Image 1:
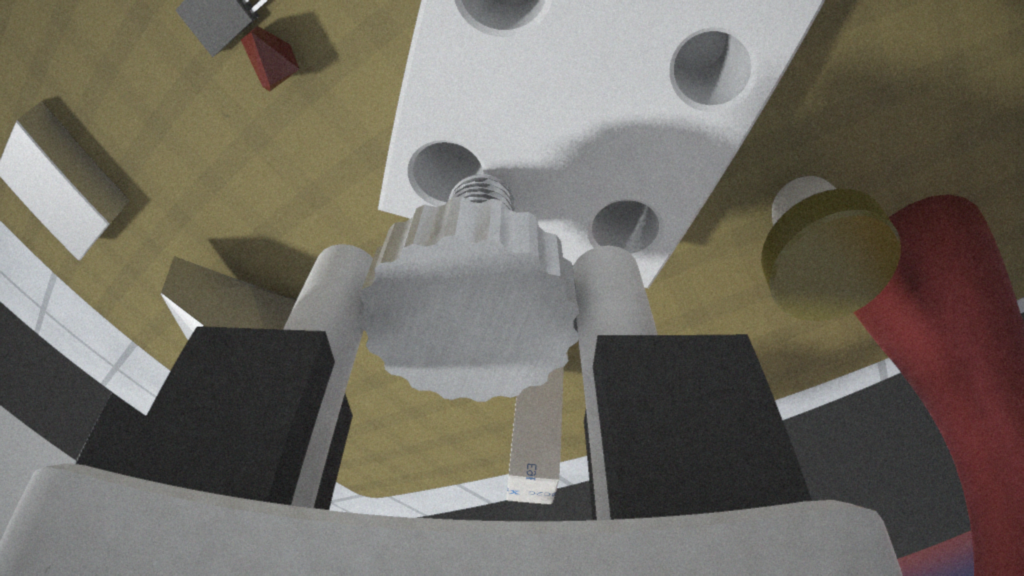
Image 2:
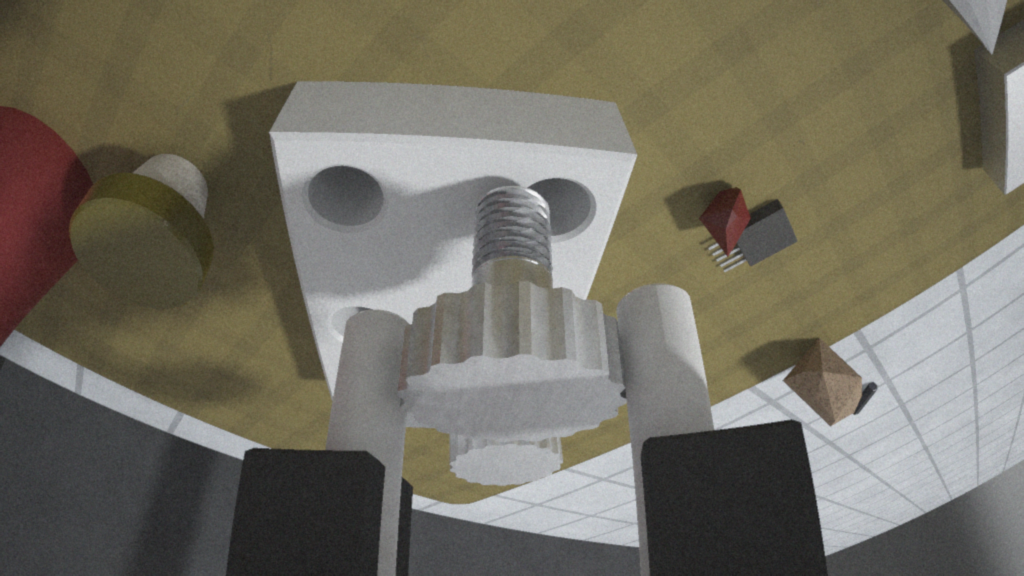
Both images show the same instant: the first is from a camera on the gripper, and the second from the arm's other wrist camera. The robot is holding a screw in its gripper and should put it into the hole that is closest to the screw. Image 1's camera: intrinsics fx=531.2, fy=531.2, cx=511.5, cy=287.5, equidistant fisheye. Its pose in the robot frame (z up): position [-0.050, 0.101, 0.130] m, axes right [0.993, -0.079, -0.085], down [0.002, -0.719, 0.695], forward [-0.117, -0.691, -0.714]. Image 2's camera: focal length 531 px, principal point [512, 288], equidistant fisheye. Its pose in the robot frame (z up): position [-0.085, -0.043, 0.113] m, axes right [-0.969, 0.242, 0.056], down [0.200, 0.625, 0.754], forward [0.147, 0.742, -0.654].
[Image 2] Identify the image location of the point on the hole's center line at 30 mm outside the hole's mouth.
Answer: [571, 318]
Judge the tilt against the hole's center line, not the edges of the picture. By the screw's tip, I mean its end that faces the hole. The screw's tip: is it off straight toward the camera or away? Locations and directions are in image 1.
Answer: Away, by 7°.
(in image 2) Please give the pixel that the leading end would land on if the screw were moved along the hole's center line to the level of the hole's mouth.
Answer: [511, 200]
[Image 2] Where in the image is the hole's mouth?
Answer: [553, 211]
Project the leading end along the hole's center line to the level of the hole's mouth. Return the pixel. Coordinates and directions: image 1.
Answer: [483, 194]
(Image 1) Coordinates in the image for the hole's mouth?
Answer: [447, 175]
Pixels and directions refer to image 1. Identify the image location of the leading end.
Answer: [482, 202]
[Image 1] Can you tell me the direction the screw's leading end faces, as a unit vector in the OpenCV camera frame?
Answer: [0.01, -0.62, 0.78]
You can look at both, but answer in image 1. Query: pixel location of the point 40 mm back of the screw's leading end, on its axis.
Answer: [469, 313]
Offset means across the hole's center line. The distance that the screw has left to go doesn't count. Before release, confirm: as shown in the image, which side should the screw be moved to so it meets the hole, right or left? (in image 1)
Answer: Left
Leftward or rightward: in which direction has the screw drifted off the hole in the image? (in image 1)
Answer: Rightward
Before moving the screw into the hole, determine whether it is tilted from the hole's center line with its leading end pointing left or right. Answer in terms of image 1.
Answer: Left
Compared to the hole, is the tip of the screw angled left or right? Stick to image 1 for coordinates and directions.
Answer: Left.
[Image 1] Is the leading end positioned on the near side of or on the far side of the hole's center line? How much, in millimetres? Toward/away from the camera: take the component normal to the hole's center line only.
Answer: Far side, 2.5 mm
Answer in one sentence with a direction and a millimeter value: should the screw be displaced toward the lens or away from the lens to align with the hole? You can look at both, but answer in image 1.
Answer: It should be displaced 2.5 mm toward the lens.
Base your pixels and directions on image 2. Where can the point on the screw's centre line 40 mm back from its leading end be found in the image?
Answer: [512, 383]
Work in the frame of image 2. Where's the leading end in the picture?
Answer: [512, 210]
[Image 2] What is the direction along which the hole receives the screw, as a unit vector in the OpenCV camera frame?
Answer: [-0.06, -0.75, 0.65]
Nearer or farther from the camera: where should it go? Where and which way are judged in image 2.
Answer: farther
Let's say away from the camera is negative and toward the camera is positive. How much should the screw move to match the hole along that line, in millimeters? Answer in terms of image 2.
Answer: -4.8 mm
